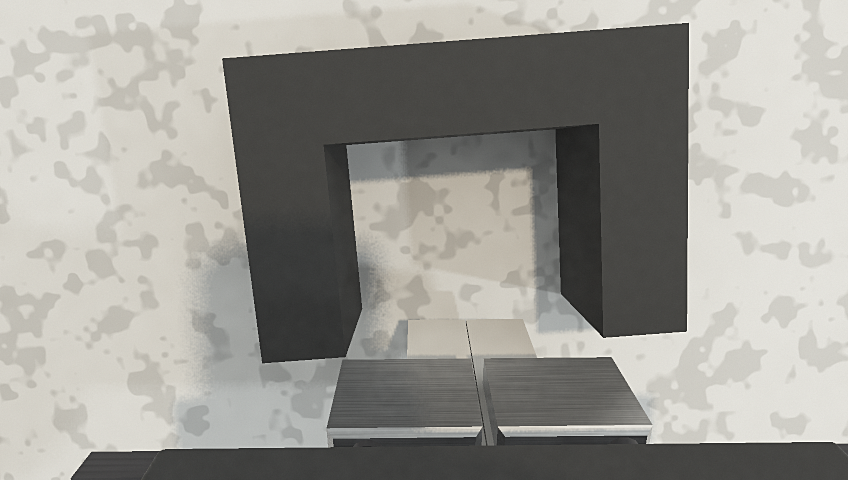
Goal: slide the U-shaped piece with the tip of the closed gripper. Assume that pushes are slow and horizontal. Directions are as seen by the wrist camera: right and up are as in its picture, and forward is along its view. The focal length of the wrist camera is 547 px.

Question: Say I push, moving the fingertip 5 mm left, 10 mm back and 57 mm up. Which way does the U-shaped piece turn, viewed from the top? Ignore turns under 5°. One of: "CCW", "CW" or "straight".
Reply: straight

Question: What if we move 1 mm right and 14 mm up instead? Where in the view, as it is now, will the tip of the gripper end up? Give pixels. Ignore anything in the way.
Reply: (468, 279)

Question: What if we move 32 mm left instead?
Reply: (323, 341)

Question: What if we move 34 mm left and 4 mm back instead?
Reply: (310, 345)

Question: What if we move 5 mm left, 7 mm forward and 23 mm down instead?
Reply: (443, 431)
